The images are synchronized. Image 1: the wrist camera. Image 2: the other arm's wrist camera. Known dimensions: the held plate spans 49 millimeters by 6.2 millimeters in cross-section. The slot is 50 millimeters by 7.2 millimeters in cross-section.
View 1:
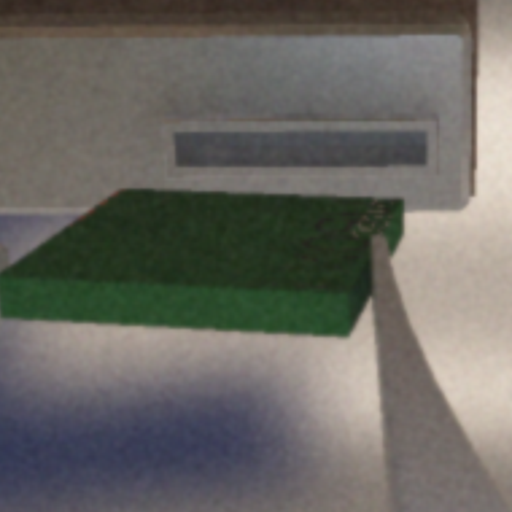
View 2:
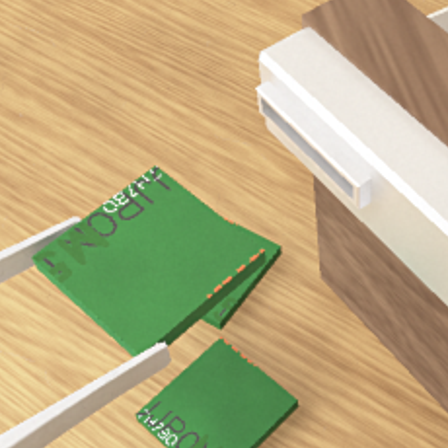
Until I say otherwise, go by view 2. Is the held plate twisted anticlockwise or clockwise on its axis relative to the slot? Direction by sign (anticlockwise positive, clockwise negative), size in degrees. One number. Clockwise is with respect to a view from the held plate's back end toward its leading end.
0
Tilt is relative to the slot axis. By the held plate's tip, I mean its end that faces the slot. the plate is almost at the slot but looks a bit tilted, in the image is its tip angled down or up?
its tip is angled up.
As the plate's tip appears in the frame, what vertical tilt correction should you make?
Tip tilted down
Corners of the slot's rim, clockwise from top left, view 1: [173, 131], [426, 130], [426, 166], [175, 167]
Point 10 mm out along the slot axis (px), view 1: [296, 161]
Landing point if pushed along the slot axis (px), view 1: [283, 155]
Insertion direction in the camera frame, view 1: [0.02, -0.33, 0.95]
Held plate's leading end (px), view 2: [209, 212]
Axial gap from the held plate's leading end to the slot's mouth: 39.2 mm
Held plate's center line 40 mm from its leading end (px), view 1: [185, 289]
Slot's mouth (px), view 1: [300, 149]
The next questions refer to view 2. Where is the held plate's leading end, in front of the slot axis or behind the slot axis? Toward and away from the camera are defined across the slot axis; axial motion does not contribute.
In front
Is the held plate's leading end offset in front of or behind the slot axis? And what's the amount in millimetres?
In front, 3.0 mm
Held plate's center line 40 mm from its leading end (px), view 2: [105, 294]
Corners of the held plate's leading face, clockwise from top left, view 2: [155, 164], [264, 250], [266, 261], [159, 177]
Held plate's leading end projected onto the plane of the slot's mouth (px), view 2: [312, 151]
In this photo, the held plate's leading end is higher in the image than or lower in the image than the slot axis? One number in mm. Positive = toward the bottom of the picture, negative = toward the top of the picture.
2.0
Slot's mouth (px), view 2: [305, 147]
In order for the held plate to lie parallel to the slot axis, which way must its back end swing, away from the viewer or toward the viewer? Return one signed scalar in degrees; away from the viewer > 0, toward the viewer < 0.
5
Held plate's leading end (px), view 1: [261, 210]
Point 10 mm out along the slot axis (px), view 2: [281, 162]
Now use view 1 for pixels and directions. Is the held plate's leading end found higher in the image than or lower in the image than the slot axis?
Lower
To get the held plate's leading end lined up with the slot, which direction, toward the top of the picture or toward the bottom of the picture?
Up
